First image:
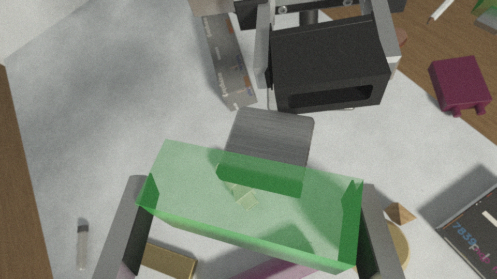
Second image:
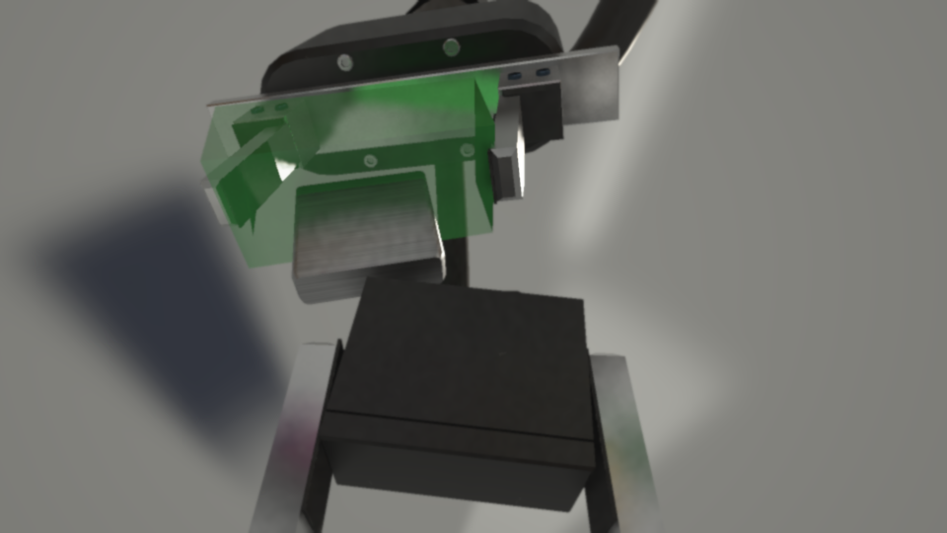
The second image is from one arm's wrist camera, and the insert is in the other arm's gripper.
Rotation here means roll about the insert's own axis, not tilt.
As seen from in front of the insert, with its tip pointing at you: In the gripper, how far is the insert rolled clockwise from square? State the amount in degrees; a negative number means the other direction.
9

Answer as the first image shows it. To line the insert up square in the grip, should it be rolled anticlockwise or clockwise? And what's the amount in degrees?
Clockwise, 9°

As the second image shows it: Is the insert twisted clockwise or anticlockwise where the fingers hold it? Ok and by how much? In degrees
Clockwise, 9°
